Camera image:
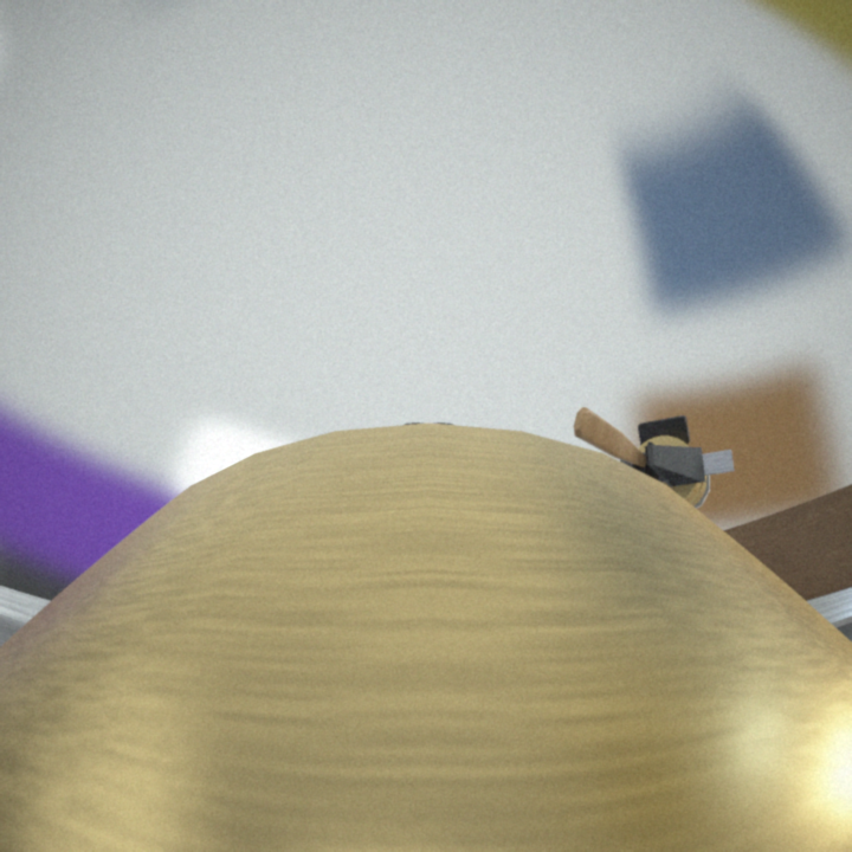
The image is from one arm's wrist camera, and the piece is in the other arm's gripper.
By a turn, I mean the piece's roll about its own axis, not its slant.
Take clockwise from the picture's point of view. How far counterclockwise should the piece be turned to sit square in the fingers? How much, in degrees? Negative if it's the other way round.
+20

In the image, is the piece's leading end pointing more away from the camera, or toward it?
Toward

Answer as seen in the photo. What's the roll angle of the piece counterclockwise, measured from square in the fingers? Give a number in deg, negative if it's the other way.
-20
